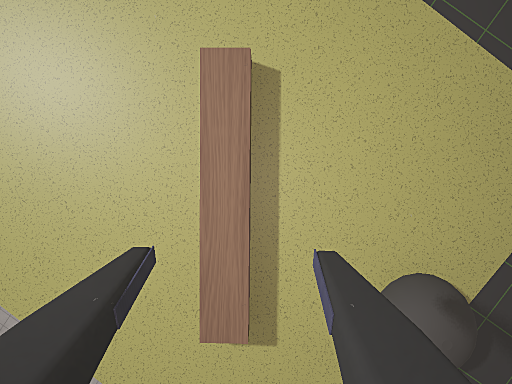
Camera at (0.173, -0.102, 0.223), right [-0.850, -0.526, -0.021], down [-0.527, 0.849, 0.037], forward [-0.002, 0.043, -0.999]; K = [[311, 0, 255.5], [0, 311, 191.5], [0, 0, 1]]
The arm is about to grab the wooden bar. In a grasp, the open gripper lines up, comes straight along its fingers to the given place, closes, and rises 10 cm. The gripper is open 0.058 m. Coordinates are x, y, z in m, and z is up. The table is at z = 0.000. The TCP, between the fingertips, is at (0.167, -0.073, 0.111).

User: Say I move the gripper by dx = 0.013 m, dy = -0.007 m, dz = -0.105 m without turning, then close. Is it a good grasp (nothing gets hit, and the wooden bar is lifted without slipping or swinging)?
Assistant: Yes.

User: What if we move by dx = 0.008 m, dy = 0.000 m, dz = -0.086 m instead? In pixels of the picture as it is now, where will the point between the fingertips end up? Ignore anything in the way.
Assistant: (235, 217)

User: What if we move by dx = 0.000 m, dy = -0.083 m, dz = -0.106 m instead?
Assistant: (310, 119)

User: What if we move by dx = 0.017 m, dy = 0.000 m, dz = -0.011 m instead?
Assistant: (200, 226)

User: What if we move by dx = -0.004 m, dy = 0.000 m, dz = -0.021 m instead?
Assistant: (245, 248)

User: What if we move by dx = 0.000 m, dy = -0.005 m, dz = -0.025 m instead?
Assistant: (244, 233)

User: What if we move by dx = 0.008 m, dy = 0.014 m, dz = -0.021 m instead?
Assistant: (205, 261)

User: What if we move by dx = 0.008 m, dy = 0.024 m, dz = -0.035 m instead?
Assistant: (199, 271)

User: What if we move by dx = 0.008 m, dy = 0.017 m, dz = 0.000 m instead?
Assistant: (191, 282)
